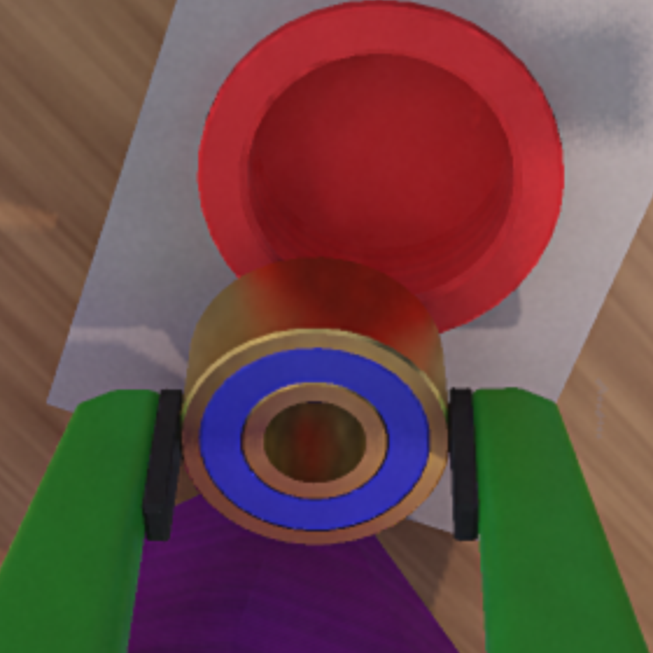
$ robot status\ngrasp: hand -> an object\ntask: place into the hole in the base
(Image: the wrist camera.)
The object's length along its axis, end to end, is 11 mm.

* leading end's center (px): (316, 364)
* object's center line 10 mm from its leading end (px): (315, 432)
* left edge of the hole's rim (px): (246, 172)
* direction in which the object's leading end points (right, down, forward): [0.01, -0.48, 0.88]
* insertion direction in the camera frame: [0.05, -0.38, 0.92]
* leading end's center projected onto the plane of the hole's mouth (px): (317, 350)
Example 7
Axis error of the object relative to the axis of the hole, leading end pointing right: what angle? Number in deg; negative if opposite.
-3
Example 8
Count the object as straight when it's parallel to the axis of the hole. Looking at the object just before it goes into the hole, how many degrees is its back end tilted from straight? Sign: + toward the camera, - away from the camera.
-6°
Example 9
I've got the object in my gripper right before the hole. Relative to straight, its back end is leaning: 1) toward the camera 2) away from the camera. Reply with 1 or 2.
2
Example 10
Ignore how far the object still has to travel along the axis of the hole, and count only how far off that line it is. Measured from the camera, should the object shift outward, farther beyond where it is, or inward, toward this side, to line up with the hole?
Inward
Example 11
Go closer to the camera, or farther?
Closer.
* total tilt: 7°
